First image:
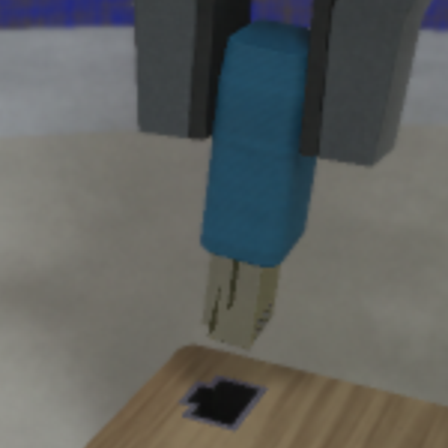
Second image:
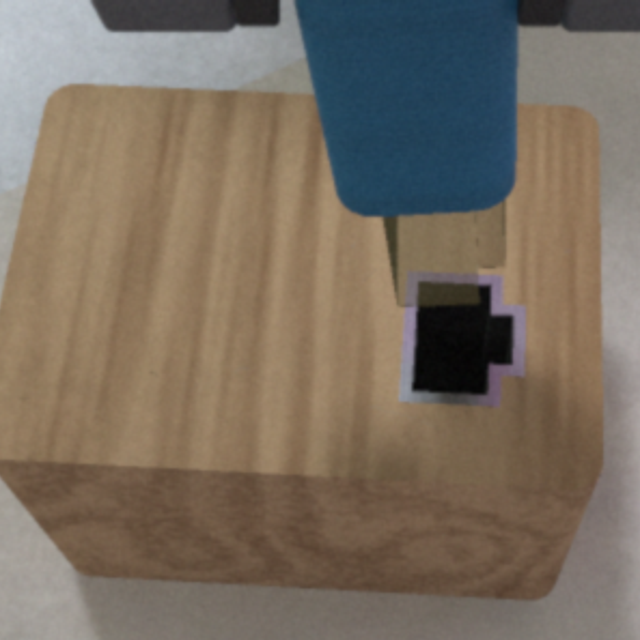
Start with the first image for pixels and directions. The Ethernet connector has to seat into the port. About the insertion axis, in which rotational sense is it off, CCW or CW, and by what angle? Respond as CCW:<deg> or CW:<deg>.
CCW:3
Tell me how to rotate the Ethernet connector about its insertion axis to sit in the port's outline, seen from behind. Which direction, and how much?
Clockwise, 3 degrees
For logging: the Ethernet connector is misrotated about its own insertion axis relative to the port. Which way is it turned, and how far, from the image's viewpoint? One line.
counterclockwise 3 degrees
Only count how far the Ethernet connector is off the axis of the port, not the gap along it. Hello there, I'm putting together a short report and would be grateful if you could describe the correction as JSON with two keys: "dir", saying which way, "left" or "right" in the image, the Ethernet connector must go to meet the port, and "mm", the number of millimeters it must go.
{"dir": "left", "mm": 1.7}
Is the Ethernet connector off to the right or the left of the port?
It's off to the right.
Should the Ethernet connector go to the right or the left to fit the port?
It should go to the left.
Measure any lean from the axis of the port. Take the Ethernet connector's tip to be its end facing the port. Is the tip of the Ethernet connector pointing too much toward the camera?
No
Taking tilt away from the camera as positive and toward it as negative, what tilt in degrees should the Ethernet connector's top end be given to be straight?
+2°
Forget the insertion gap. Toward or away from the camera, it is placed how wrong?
Too much toward the camera
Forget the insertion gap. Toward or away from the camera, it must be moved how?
Away from the camera
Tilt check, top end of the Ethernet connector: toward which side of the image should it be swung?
Left
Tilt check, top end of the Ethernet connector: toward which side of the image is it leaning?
Right
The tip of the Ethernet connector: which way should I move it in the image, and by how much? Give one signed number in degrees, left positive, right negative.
-5°
